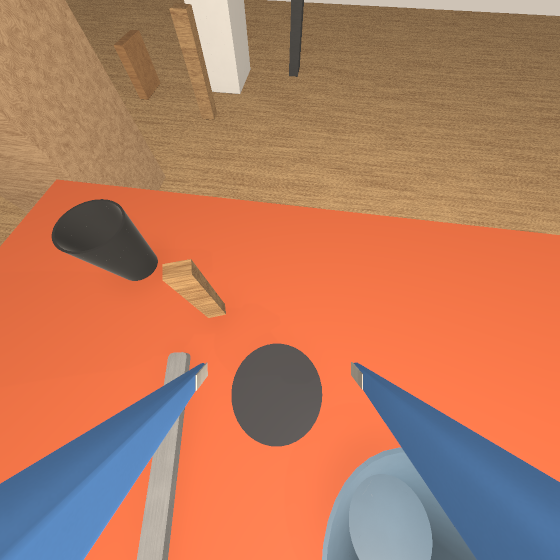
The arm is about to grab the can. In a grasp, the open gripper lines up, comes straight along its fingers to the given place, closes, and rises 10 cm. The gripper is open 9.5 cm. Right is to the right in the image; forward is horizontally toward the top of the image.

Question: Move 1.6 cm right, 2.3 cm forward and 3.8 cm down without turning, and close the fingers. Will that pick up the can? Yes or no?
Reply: No

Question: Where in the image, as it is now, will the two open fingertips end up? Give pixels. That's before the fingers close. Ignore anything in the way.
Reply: (243, 341) and (351, 340)
